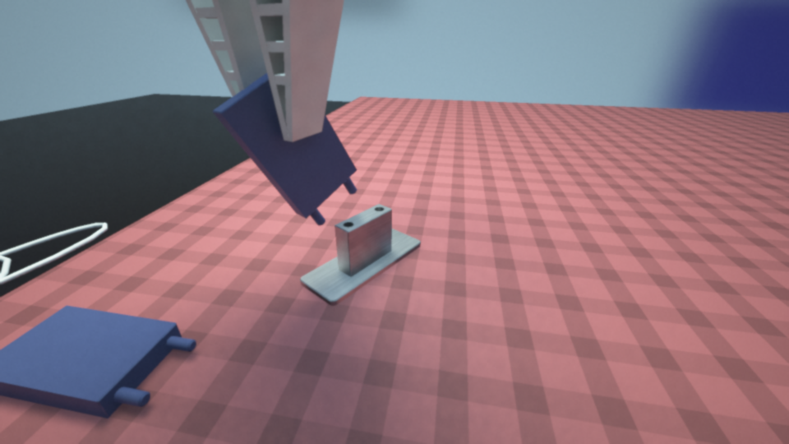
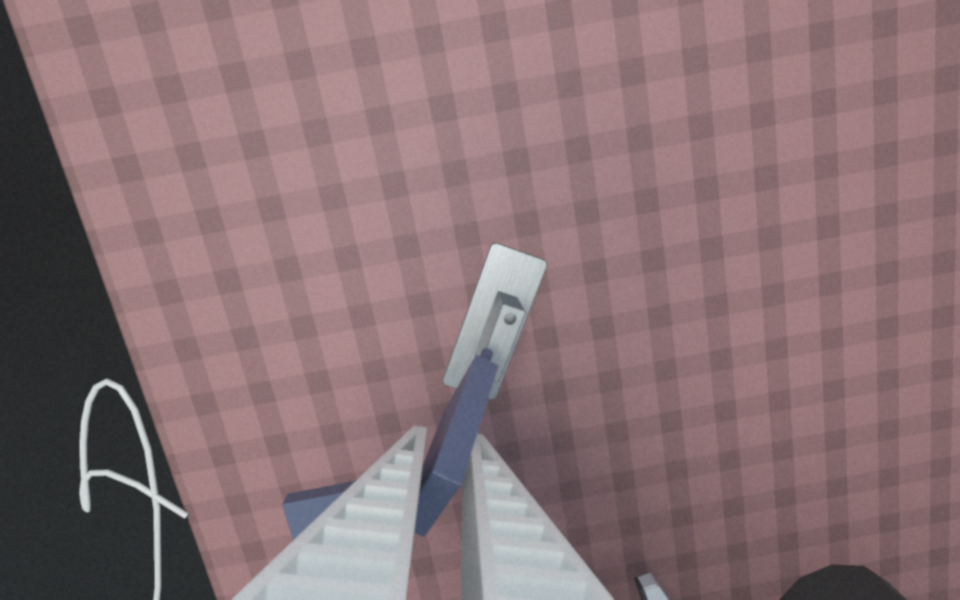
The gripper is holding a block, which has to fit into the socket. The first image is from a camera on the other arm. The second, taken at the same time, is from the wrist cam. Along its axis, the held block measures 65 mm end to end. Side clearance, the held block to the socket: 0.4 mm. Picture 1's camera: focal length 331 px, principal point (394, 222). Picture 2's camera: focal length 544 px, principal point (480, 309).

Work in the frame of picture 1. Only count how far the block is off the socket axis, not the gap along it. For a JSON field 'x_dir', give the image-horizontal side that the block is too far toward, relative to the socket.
left
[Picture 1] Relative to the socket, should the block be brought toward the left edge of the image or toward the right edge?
It should be brought toward the right edge.
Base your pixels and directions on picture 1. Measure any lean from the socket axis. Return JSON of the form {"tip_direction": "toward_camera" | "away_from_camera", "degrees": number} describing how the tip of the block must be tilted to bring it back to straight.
{"tip_direction": "toward_camera", "degrees": 12}
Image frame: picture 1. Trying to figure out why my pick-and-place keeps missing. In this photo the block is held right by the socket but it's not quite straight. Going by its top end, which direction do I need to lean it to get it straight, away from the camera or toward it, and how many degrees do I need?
Away from the camera, 12°
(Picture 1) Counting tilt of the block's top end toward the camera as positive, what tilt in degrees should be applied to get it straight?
-12°
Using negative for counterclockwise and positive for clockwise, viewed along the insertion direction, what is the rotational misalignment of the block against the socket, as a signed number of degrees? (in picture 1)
+5°
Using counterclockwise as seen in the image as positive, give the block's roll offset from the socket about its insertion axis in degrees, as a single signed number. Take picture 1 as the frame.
-5
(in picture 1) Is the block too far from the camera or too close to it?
Too close to the camera, by 3 mm.
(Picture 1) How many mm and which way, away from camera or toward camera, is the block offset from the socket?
3 mm toward the camera.
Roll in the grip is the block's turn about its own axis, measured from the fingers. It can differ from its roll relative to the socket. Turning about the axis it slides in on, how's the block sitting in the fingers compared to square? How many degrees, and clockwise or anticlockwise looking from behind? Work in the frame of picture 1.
14 degrees clockwise
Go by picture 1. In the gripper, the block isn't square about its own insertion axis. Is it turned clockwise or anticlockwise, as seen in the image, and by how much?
clockwise, 14°
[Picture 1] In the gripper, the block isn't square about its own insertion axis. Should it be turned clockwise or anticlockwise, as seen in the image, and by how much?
anticlockwise, 14°
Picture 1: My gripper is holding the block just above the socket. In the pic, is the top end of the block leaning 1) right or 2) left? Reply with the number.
2
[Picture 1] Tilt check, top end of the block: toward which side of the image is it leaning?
Left
